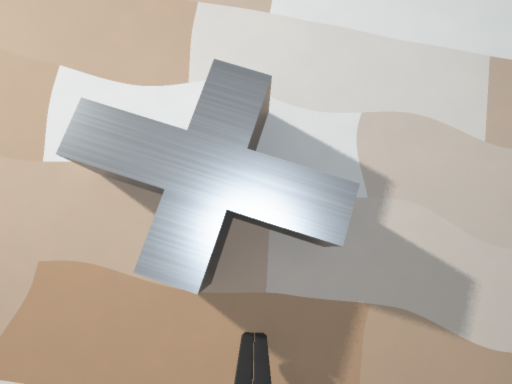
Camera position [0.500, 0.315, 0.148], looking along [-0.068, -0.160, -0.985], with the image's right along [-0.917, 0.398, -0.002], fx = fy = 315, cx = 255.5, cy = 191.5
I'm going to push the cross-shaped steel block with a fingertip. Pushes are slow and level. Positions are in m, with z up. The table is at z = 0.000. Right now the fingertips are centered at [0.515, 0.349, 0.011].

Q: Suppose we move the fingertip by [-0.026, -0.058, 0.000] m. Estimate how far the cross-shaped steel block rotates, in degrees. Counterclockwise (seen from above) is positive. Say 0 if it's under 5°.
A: 18
